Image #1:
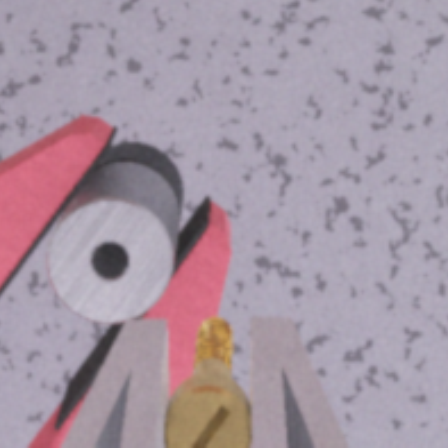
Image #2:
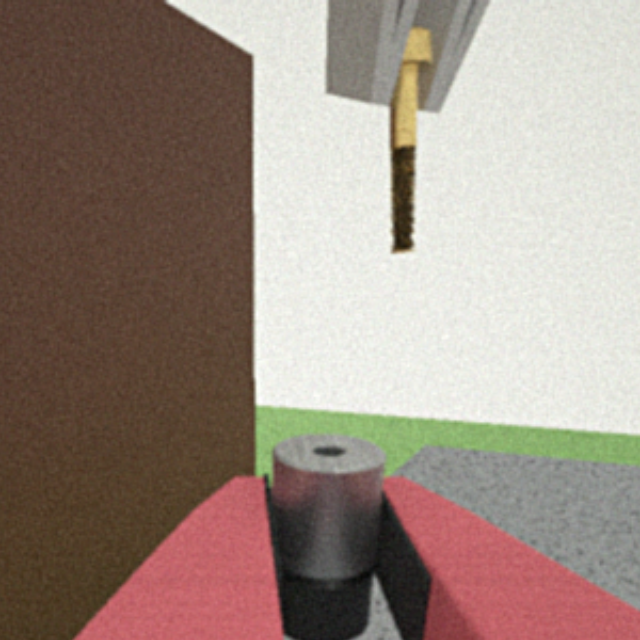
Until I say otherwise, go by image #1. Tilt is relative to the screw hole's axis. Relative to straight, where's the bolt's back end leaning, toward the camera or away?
It's leaning toward the camera.

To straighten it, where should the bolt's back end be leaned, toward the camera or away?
It should be leaned away from the camera.

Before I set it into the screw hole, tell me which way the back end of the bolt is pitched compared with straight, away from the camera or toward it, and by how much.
Toward the camera by 7.2°

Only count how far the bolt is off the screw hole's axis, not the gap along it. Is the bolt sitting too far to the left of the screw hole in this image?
No

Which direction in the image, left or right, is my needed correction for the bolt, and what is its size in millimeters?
Left, 14 mm

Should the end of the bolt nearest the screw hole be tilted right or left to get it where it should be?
left

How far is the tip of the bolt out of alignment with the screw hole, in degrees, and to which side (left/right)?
1.6 degrees, right

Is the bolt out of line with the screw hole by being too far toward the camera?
Yes

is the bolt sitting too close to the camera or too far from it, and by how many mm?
too close to the camera, 5 mm

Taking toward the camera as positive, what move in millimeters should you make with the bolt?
-5 mm
